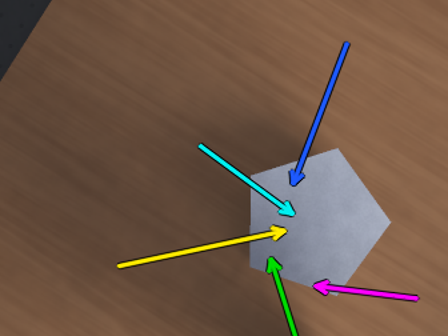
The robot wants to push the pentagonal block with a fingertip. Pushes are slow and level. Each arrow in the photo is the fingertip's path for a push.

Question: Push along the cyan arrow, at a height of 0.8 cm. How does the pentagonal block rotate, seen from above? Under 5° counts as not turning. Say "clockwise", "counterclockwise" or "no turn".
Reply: no turn
